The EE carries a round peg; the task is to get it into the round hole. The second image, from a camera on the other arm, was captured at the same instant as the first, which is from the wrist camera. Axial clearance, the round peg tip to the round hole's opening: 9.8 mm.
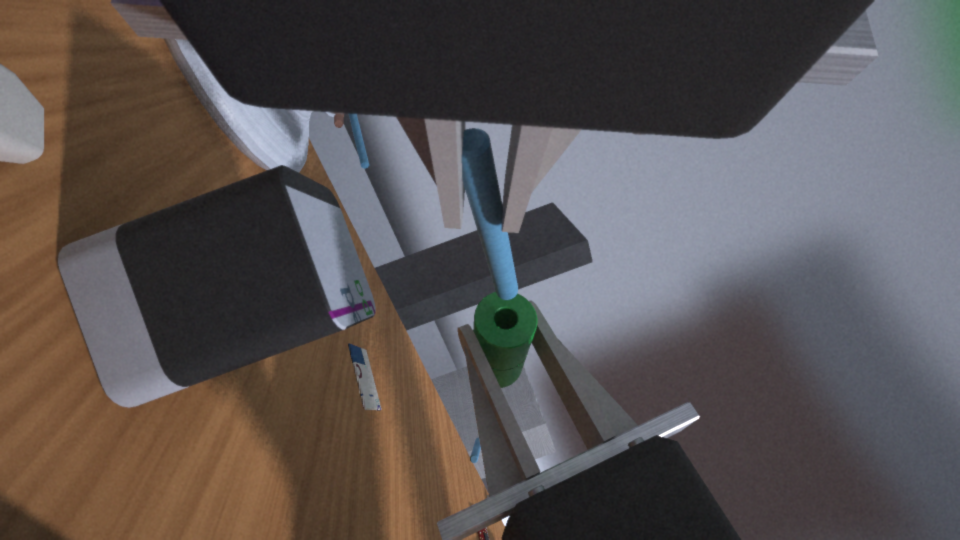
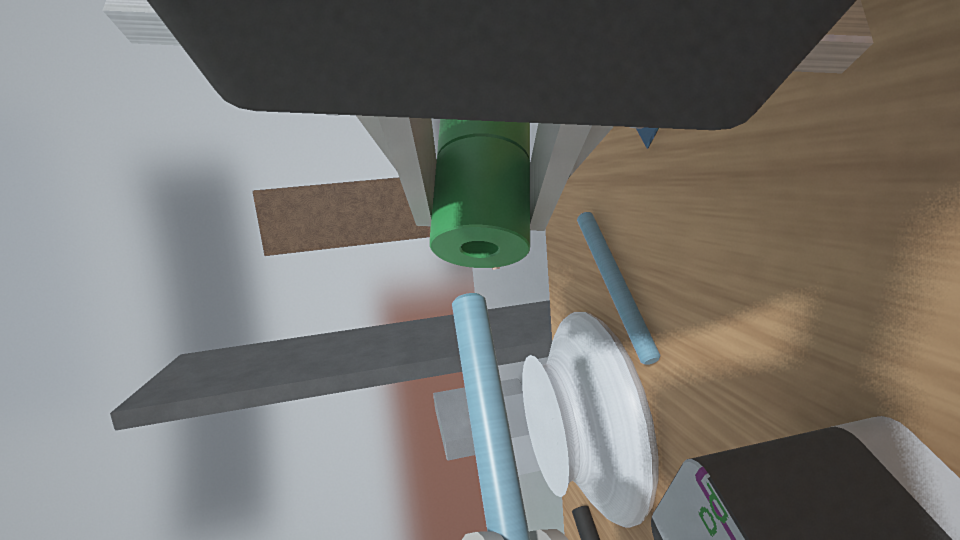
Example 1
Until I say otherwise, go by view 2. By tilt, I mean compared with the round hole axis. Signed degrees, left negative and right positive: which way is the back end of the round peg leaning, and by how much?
+12°

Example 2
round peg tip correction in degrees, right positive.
12

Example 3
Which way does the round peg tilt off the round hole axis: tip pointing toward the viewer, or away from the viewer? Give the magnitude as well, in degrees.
0°

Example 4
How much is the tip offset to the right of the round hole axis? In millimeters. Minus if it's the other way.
-2.2

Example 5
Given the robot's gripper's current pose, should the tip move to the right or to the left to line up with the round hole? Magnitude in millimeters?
right, 2.2 mm

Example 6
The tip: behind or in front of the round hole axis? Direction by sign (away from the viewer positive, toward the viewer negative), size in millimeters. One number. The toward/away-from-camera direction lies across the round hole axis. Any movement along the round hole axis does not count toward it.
5.6

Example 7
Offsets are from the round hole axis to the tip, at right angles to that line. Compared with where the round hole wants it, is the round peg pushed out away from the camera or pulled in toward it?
Pushed out

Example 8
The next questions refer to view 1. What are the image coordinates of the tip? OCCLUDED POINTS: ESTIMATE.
(507,290)

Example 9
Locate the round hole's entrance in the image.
(505,318)

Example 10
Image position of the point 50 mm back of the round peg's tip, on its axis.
(488,213)

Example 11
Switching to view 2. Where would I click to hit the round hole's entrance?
(479,249)

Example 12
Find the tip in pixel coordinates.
(468,297)

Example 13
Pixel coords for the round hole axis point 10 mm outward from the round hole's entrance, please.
(477,290)

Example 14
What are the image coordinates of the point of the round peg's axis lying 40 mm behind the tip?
(499,483)

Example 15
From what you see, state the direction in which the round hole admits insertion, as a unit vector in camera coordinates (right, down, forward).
[0.04, -0.93, 0.38]

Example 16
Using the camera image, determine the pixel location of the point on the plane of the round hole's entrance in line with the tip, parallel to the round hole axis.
(470,258)

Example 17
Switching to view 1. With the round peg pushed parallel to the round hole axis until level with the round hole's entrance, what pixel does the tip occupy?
(504,303)
